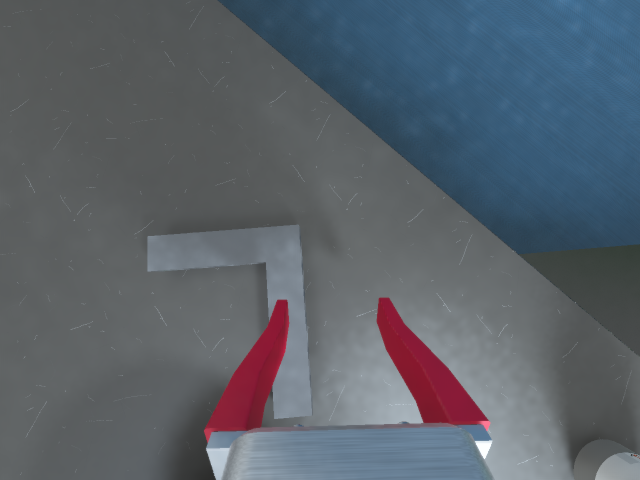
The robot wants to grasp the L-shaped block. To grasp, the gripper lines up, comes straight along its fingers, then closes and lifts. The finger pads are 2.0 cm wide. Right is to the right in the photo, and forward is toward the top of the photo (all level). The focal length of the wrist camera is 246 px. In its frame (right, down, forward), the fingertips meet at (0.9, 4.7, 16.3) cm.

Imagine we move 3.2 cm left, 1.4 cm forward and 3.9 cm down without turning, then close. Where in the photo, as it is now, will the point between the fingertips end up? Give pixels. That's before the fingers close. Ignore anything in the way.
(291, 285)

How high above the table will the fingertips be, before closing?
1.3 cm

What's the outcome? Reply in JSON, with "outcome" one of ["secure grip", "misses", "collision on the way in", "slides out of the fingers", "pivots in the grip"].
{"outcome": "secure grip"}
